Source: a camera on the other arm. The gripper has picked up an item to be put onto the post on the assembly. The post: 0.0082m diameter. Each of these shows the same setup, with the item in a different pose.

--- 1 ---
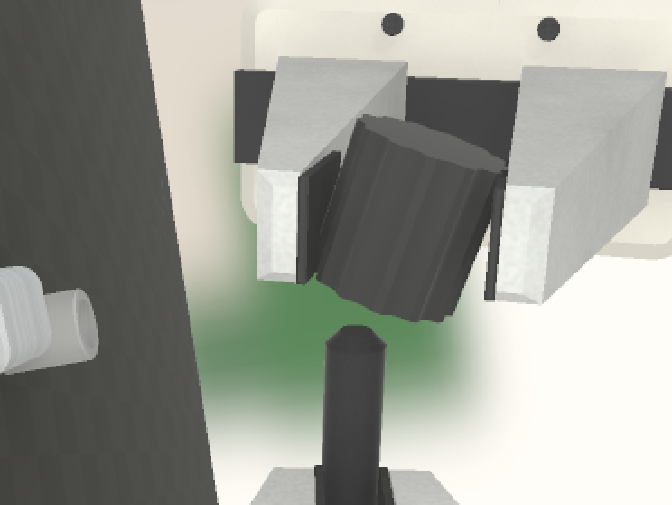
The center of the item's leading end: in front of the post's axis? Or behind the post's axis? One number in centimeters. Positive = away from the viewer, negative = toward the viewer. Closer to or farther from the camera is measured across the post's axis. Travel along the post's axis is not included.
+0.30

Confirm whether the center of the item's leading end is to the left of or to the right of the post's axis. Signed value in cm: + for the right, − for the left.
+0.31

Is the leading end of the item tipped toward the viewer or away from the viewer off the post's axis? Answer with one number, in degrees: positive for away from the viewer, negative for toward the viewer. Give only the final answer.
+2.7
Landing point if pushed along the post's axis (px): (380, 323)

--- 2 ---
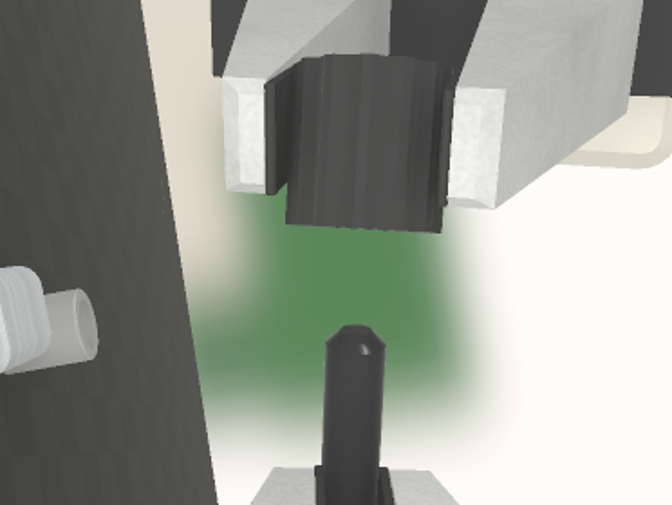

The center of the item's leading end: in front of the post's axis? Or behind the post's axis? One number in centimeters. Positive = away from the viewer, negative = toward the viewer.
+0.17

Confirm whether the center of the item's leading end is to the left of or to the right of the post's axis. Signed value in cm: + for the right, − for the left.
+0.03

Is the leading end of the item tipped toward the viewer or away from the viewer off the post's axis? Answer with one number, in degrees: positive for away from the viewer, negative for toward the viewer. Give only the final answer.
-13.8
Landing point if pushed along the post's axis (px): (358, 325)

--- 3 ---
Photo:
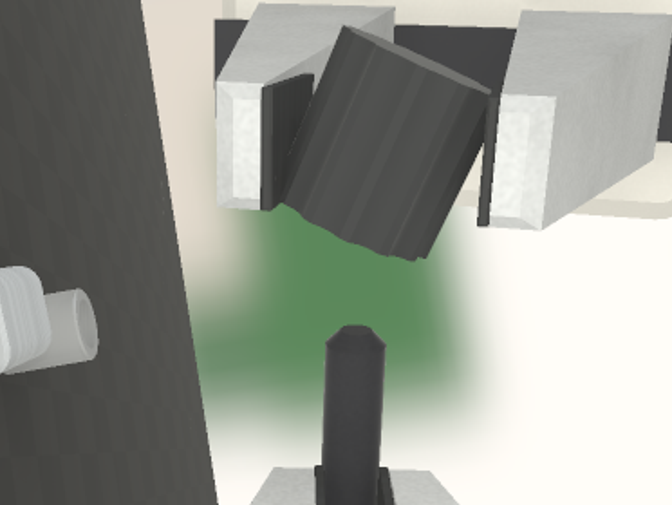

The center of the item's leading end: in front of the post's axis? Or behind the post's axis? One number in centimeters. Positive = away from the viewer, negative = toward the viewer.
-0.59

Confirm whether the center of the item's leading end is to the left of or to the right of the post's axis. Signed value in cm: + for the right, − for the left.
-0.12

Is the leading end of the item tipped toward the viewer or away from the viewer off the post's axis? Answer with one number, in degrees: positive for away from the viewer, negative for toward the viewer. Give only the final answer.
+1.0
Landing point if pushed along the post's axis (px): (346, 344)

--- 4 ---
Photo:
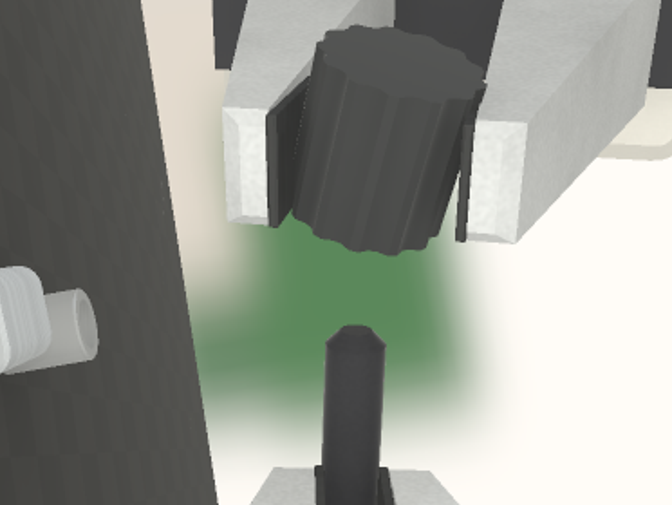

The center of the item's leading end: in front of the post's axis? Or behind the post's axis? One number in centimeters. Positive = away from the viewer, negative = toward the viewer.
+0.17

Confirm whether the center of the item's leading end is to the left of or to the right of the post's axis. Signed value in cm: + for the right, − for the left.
+0.02

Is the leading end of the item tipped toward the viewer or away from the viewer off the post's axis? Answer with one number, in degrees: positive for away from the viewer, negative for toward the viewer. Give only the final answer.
+18.5
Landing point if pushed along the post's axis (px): (358, 325)

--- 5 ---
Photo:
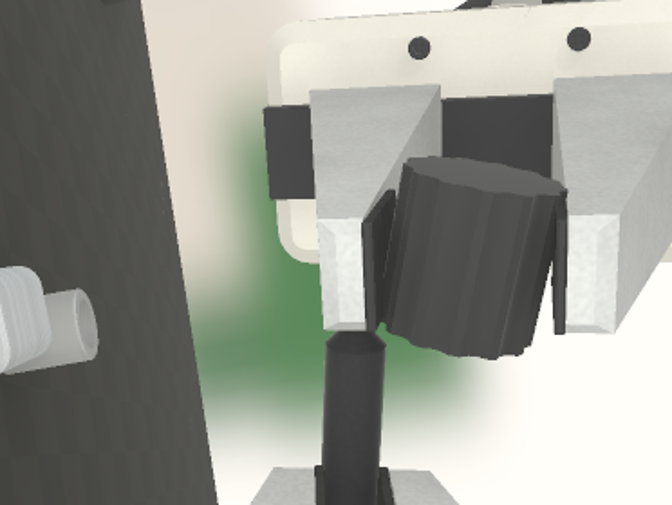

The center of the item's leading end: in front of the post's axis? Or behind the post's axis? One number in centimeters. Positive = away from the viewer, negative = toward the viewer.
-0.06

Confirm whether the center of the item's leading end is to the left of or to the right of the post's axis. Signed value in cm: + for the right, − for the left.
+1.28

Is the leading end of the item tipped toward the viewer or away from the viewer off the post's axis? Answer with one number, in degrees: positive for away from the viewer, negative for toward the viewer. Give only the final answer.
+0.6
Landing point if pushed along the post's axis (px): (452, 337)
